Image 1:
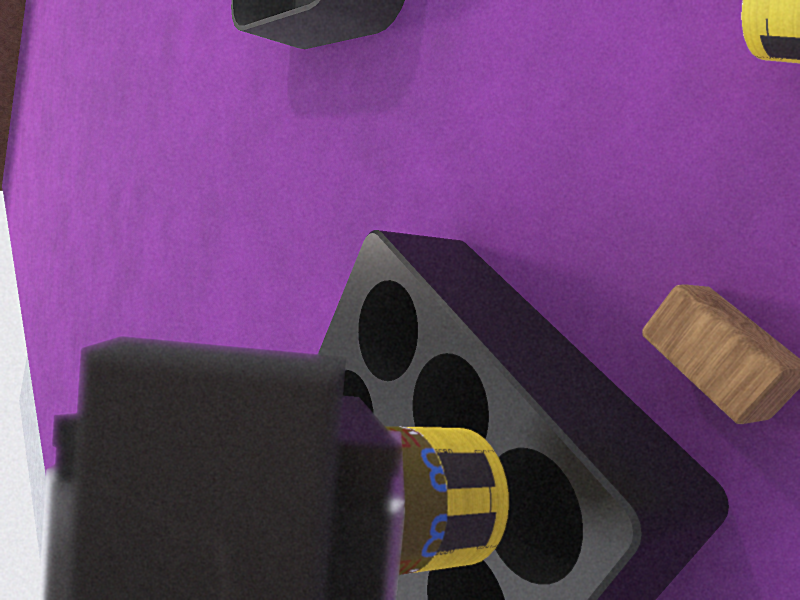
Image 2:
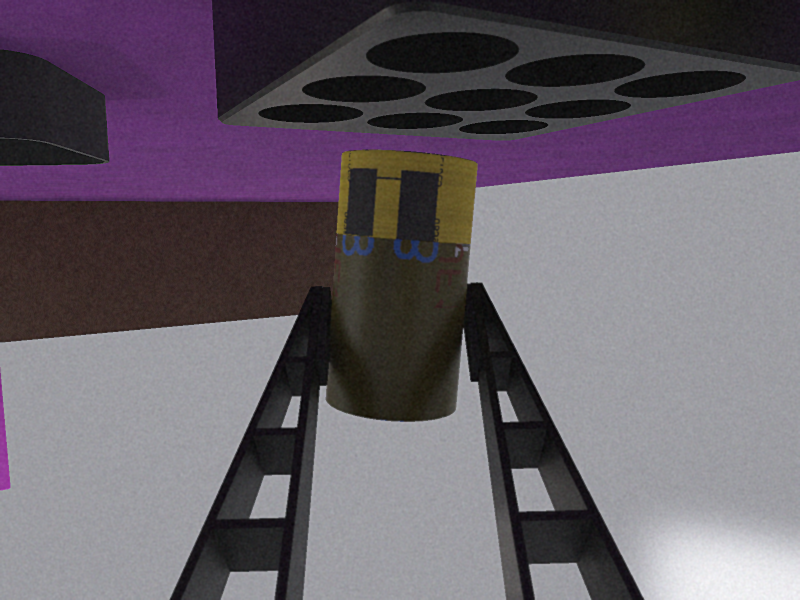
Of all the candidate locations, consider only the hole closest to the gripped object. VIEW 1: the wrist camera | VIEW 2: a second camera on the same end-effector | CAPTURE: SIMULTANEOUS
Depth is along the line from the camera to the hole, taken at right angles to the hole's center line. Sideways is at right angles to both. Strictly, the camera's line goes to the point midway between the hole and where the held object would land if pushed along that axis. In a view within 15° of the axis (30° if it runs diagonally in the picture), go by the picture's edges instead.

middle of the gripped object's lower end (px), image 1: (461, 494)
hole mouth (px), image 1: (528, 514)
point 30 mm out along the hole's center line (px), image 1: (445, 534)
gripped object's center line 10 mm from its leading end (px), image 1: (431, 496)
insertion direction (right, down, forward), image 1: [0.79, 0.04, 0.61]
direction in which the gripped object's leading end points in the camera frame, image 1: [0.79, 0.14, 0.60]
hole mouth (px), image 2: (441, 55)
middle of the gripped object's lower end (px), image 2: (409, 158)
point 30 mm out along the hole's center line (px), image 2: (444, 184)
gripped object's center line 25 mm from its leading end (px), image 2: (401, 261)
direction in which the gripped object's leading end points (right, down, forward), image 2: [0.08, -0.99, -0.11]
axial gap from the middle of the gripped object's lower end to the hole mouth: 23 mm
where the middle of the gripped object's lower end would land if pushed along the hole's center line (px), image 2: (407, 59)
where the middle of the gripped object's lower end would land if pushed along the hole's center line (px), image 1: (523, 482)
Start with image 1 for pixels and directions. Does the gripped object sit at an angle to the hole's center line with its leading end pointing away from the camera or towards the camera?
away
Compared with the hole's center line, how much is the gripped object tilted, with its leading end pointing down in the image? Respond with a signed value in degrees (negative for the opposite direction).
+5
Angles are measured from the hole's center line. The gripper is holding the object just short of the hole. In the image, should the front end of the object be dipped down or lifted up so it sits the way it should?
up
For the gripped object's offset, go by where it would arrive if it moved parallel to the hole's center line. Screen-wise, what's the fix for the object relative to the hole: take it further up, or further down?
Take it further down on the screen.
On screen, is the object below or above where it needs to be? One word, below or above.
above
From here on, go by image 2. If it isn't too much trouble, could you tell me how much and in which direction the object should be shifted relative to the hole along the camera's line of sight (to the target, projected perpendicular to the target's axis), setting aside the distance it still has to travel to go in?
3 mm toward the camera
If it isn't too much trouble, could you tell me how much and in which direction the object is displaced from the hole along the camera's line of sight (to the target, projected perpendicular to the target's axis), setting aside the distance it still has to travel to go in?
3 mm away from the camera
